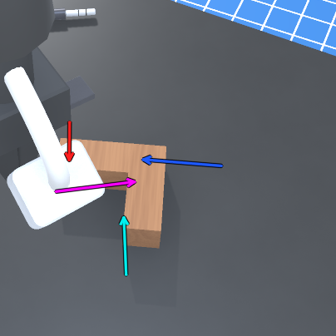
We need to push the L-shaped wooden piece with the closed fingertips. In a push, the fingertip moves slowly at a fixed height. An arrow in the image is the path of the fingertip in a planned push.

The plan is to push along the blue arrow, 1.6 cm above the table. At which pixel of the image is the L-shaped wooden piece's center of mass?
[123, 181]

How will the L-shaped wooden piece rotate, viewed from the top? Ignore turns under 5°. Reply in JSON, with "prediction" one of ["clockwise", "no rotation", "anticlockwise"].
{"prediction": "anticlockwise"}
